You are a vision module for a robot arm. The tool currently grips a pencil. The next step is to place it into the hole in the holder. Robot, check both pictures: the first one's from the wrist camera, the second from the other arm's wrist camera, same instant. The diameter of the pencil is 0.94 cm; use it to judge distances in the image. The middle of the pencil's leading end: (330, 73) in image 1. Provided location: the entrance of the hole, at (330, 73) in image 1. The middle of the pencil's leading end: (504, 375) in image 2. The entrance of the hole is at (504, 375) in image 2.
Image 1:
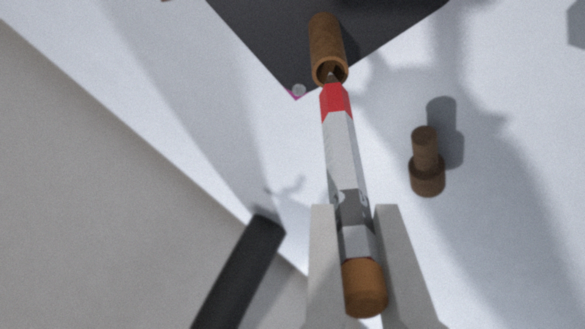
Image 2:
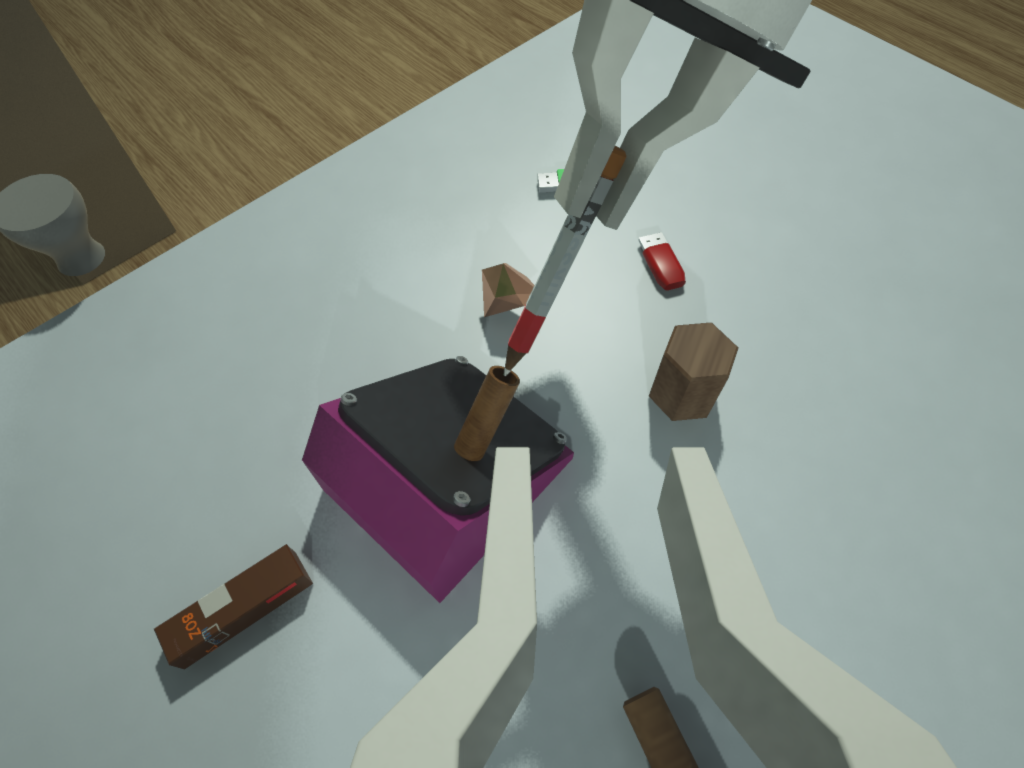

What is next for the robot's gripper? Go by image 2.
It's lined up and straight, so guide it straight in.
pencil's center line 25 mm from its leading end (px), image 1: (336, 114)
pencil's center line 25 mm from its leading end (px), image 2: (531, 320)
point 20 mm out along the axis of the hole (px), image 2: (525, 332)
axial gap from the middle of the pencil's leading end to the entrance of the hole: 0.2 mm
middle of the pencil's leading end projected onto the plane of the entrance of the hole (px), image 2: (504, 375)
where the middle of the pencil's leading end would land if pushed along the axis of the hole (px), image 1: (330, 73)
